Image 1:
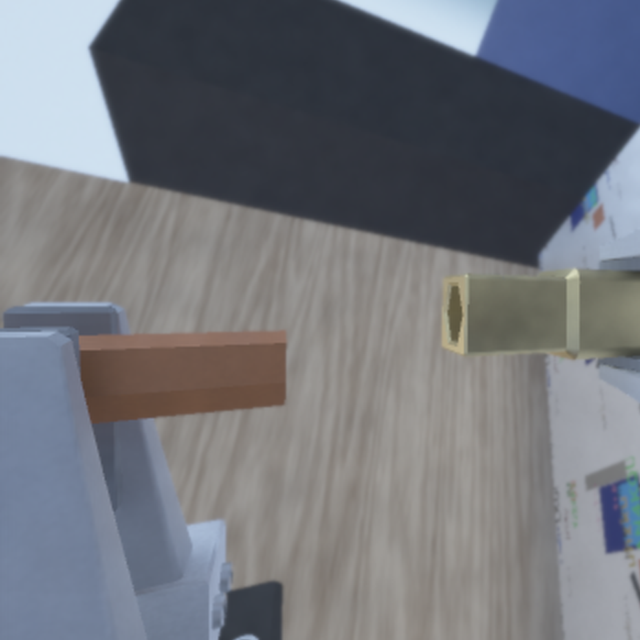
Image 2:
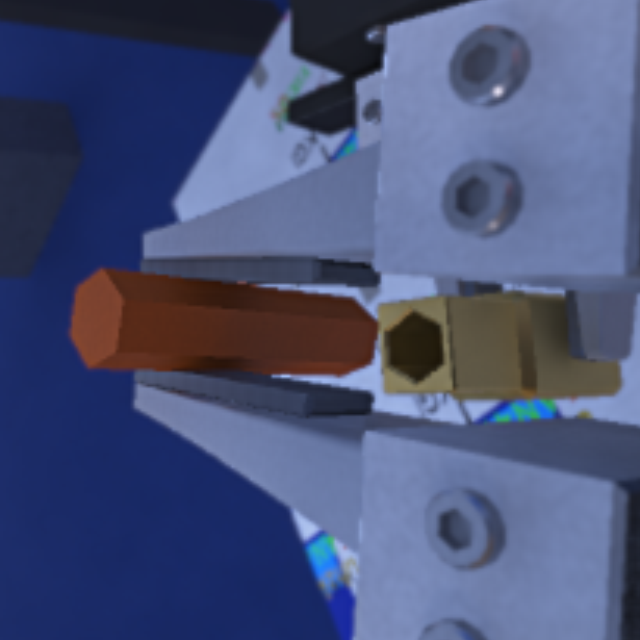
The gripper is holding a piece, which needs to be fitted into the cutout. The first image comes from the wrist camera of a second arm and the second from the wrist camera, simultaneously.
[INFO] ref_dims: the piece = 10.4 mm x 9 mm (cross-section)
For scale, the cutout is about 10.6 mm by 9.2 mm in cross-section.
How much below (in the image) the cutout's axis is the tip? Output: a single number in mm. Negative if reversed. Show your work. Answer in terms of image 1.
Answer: Tip at (285,367), cutout at (452,313)
Gap along the axis ≈ 23.1 mm
Pushed straight in, it lands at (452,358)
Its miss has a component of 44.3 px toward the bottom of the picture
Scale that way ≈ 6.16 px/mm
Offset = 44.3 / 6.16 = 7.2 mm
=> 7.2

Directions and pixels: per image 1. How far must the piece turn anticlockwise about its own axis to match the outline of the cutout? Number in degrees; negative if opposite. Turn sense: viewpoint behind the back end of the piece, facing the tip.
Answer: 15

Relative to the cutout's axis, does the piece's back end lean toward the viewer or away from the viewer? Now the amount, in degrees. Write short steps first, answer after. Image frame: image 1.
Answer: Tip at (285,367)
10 mm back along its center line: (193,372)
If it were straight, that would be at (194,372)
The difference has a component of 0.5 px toward the viewer
At about 1.56 px/mm, that's 0.5 / 1.56 = 0.3 mm
Its back end leans asin(0.3 / 10) = 2° that way, so its tip points away from the viewer
=> toward, 2 degrees

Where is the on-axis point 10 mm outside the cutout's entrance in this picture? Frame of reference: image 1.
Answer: (387,314)

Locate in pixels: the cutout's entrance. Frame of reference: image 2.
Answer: (413,346)

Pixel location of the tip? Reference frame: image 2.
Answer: (347,337)

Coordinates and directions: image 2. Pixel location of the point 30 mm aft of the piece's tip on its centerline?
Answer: (160,323)

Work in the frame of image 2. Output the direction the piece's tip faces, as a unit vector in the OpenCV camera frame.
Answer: [0.83, 0.08, 0.55]

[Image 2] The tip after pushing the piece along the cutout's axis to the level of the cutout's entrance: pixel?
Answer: (456,339)

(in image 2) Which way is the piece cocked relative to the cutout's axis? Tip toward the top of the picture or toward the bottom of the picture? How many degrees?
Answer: down, 2 degrees

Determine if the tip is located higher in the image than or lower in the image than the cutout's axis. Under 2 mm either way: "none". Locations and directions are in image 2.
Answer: none

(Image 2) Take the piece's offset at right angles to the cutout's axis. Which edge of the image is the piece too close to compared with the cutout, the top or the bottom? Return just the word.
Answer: top
